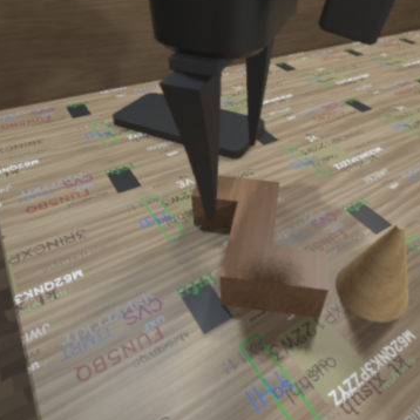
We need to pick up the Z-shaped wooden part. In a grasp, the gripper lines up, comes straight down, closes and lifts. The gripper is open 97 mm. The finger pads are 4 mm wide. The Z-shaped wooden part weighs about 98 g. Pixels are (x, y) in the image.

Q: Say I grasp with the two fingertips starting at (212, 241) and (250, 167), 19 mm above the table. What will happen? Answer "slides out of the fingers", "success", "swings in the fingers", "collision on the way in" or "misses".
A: success
